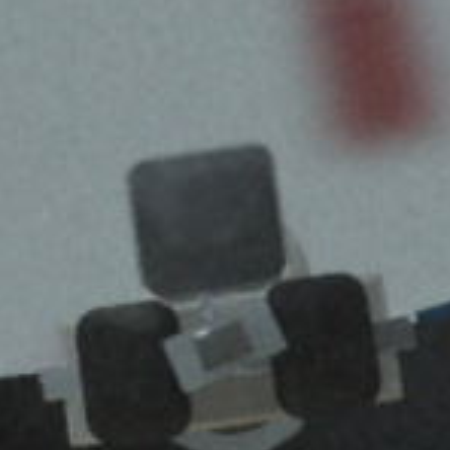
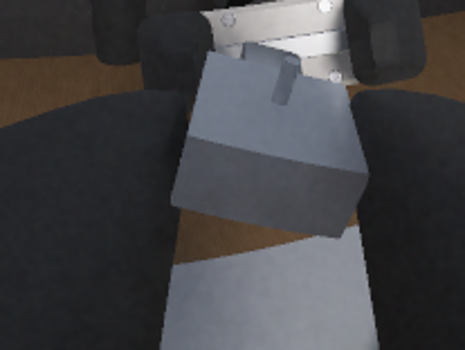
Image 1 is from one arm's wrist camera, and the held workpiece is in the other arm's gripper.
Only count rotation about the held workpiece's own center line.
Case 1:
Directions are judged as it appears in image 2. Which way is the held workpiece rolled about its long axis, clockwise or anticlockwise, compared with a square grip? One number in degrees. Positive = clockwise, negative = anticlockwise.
16

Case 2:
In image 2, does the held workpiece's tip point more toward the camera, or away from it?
Away

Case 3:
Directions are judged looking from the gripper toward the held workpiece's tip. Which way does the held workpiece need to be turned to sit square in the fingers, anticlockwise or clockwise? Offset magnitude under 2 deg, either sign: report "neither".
Anticlockwise
